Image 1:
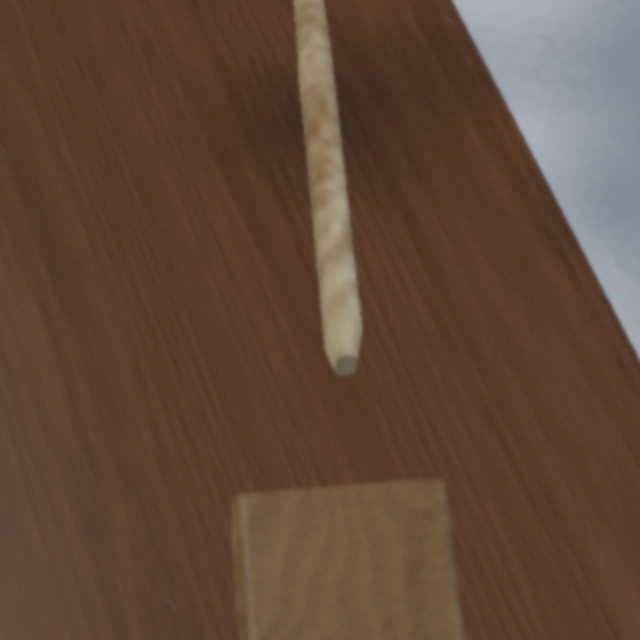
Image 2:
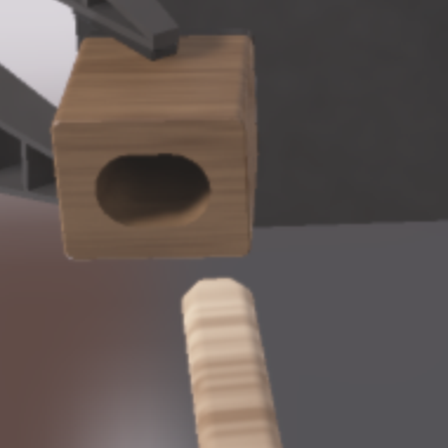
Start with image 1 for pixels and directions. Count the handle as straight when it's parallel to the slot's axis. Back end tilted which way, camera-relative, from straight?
Away from the camera.
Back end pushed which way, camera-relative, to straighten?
Toward the camera.
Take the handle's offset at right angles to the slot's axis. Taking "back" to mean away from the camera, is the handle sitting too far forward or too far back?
too far back
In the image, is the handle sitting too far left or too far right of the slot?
Right
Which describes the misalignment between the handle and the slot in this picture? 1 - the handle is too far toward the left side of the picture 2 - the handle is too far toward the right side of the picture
2
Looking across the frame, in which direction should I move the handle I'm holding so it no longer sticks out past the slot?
To the left.
